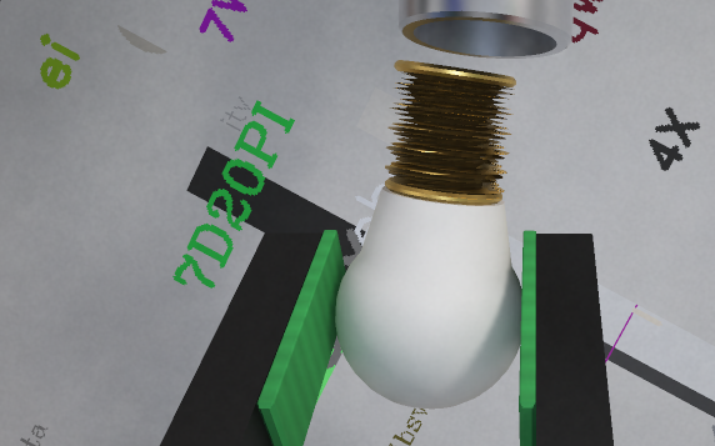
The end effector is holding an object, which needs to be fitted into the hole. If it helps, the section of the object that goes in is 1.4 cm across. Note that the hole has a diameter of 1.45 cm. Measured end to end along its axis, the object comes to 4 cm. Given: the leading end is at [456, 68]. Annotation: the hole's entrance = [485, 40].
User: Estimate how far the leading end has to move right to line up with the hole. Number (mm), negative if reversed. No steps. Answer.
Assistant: 2.9
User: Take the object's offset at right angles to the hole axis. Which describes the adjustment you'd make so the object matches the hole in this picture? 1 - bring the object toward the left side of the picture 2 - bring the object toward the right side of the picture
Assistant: 2
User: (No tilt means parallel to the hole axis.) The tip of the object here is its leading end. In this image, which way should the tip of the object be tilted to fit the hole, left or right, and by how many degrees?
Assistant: Left, 4 degrees
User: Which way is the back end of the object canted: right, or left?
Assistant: It's canted left.
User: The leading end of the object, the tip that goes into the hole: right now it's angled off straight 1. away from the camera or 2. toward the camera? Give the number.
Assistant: 2
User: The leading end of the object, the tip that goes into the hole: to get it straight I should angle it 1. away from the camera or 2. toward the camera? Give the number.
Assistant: 1
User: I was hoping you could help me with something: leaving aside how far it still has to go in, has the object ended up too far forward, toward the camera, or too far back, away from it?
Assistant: back
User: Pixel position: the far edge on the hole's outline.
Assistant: [483, 55]
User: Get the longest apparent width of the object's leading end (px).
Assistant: 123 px
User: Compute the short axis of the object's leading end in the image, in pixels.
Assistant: 4 px
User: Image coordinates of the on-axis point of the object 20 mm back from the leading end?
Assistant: [439, 245]
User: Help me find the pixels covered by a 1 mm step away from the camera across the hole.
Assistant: 2.4
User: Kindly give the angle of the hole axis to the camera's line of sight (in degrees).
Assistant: 77 degrees
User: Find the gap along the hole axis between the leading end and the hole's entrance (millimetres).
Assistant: 1.7 mm
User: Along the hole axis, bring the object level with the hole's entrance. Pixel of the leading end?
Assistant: [457, 52]
